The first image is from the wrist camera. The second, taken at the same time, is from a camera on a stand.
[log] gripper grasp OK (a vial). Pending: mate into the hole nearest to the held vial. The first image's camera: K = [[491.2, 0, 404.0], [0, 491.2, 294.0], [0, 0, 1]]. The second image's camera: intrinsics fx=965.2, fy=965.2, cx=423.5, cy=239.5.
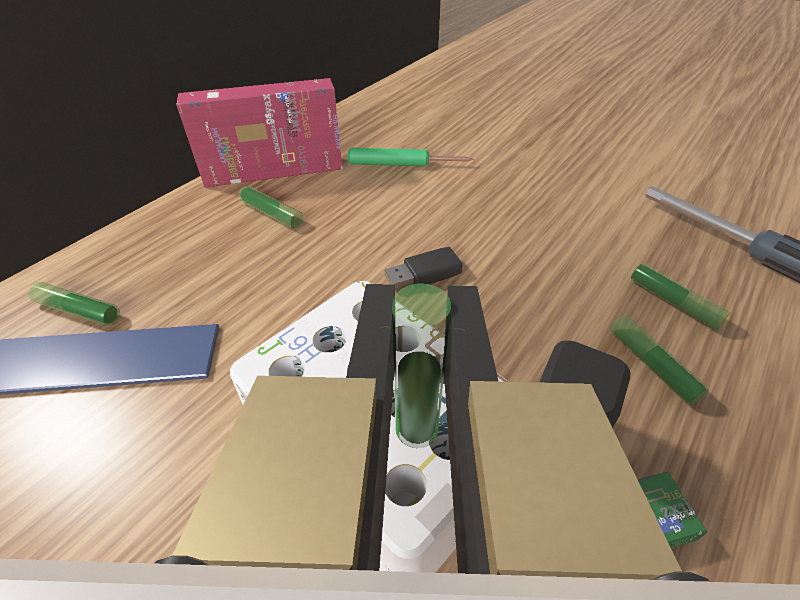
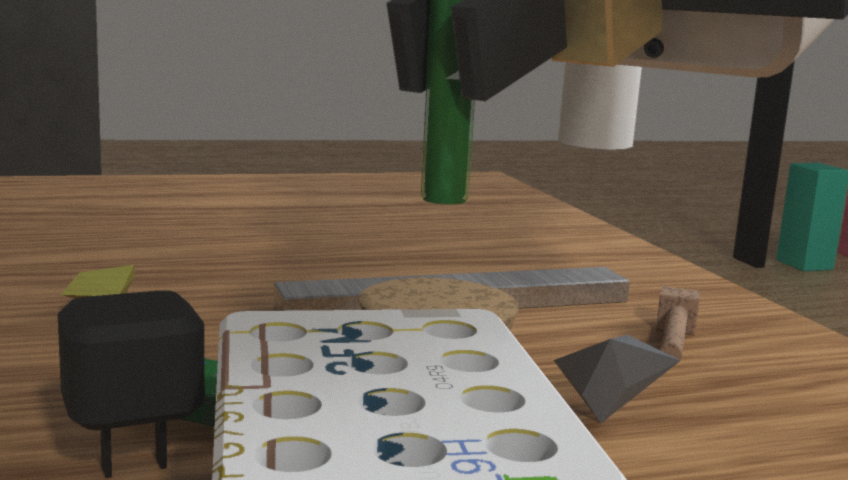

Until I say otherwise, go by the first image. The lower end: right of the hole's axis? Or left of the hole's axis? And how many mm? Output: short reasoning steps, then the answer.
Lower end at (416, 430), hole at (405, 484)
Gap along the axis ≈ 29.5 mm
Pushed straight in, it lands at (414, 481)
Its miss has a component of 9.4 px right
Scale that way ≈ 3.46 px/mm
Offset = 9.4 / 3.46 = 2.7 mm
Answer: Right, 2.7 mm

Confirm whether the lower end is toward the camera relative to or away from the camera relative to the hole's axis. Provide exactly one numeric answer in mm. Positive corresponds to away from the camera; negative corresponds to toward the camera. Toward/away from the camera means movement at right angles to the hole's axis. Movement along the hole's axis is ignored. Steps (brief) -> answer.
The first image: lower end at (416, 430), hole at (405, 484)
The second image: lower end at (444, 199), hole at (449, 329)
Let g be the gap along the axis, d the offset away from the first image's camera, and s the offset to the right in the first image
s ≈ 2.7 mm
In the first image it looks 12.6 mm out along the axis: 0.39 g + 0.92 d - 0.02 s = 12.6
In the second image it looks 28.0 mm out along the axis: 0.94 g - 0.28 d + 0.19 s = 28.0
Solving: g = 29.6 mm, d = 1.2 mm
Answer: 1.2

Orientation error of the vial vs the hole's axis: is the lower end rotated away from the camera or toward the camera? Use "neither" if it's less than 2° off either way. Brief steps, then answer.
If it were straight, the vial would be seen about 29° from end-on
It's seen about 29° from end-on
Its top leans 29 - 29 = 0°
Answer: neither
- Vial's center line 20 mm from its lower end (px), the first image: (418, 384)
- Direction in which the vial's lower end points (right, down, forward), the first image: [0.00, 0.70, 0.72]
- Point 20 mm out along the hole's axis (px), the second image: (454, 243)
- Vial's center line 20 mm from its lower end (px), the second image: (449, 108)
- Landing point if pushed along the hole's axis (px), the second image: (436, 327)
